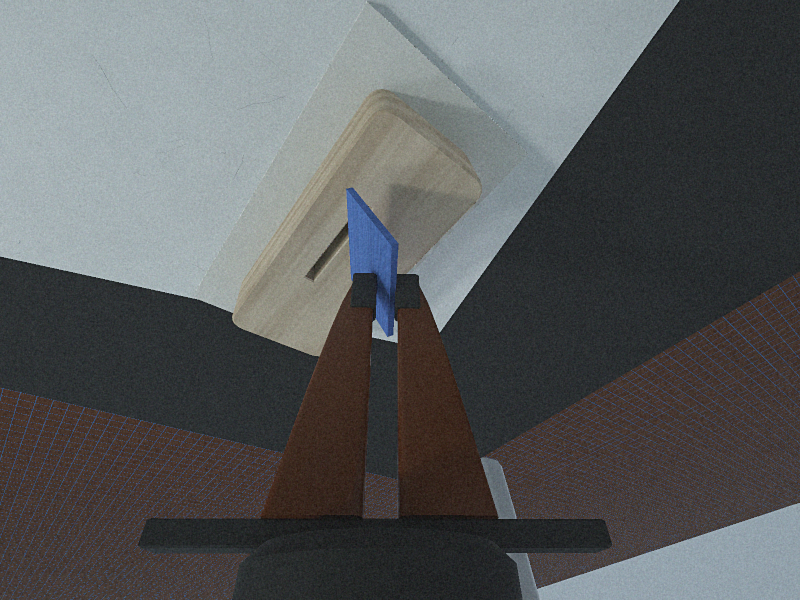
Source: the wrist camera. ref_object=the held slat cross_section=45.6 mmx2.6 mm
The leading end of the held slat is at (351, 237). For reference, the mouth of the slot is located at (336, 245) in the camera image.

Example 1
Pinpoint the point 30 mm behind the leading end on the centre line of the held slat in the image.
(383, 282)
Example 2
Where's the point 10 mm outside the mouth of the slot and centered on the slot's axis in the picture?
(336, 258)
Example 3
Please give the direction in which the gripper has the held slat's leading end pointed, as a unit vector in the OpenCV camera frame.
[-0.46, -0.65, 0.60]
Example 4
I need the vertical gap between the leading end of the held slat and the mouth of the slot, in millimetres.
8.9 mm
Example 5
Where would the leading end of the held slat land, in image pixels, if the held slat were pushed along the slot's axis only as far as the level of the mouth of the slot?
(351, 225)
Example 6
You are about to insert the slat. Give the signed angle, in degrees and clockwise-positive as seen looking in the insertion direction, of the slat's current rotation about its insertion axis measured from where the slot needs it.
-37°
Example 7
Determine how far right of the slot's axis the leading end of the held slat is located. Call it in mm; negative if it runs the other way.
+6.4
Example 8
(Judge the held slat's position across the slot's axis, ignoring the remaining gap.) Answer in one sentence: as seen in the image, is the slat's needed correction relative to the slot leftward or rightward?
Its needed correction is leftward.
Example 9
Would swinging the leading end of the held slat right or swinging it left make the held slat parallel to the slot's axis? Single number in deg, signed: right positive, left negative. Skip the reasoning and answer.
+22
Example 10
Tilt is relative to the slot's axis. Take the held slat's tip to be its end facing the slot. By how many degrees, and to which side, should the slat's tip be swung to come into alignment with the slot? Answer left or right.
22 degrees, right
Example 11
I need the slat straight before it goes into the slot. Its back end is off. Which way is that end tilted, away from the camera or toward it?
Away from the camera.
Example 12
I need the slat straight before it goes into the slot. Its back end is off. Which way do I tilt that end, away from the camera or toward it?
Toward the camera.
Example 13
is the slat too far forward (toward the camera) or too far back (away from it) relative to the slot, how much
too far forward, 10.2 mm
